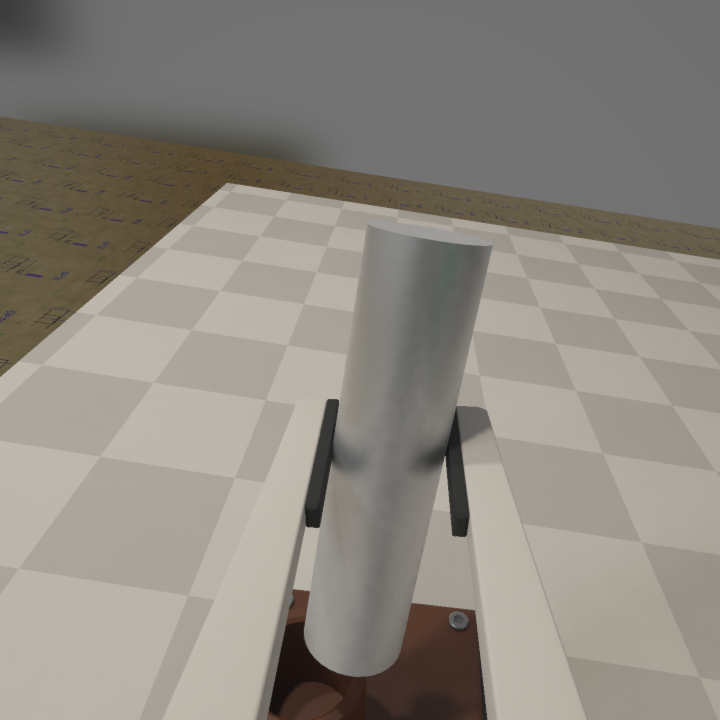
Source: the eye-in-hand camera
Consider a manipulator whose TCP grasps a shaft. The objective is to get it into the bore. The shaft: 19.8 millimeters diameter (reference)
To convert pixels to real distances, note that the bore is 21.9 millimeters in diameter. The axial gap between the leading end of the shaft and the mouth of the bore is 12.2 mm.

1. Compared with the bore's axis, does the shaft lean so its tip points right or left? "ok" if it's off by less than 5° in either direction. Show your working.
Tip at (352, 634)
50 mm back along its center line: (396, 409)
If it were straight, that would be at (353, 437)
The difference has a component of 48.1 px right
At about 6.03 px/mm, that's 48.1 / 6.03 = 8.0 mm
Its tail end leans asin(8.0 / 50) = 9° that way, so its tip points left
Answer: Left
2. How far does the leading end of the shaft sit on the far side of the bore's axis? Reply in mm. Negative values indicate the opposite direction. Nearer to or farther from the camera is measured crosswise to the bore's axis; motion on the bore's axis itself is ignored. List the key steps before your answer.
Tip at (352, 634), bore at (302, 664)
Gap along the axis ≈ 12.2 mm
Pushed straight in, it lands at (352, 670)
Its miss has a component of 9.2 px toward the camera
Scale that way ≈ 4.54 px/mm
Offset = 9.2 / 4.54 = 2.0 mm
Answer: -2.0
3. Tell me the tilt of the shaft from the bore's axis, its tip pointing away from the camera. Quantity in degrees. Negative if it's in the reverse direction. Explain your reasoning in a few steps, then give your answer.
Tip at (352, 634)
50 mm back along its center line: (396, 409)
If it were straight, that would be at (353, 437)
The difference has a component of 33.7 px away from the camera
At about 3.68 px/mm, that's 33.7 / 3.68 = 9.2 mm
Its tail end leans asin(9.2 / 50) = 11° that way, so its tip points toward the camera
Answer: -11
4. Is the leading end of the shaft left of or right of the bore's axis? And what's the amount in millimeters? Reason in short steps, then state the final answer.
Tip at (352, 634), bore at (302, 664)
Gap along the axis ≈ 12.2 mm
Pushed straight in, it lands at (352, 670)
Its miss has a component of 49.9 px right
Scale that way ≈ 4.72 px/mm
Offset = 49.9 / 4.72 = 10.6 mm
Answer: 10.6 mm right
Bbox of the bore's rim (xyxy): [251, 619, 353, 718]
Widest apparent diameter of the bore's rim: 105 px
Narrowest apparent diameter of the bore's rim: 96 px
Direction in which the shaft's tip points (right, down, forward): [-0.15, 0.93, 0.32]
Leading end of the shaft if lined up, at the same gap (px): (300, 629)
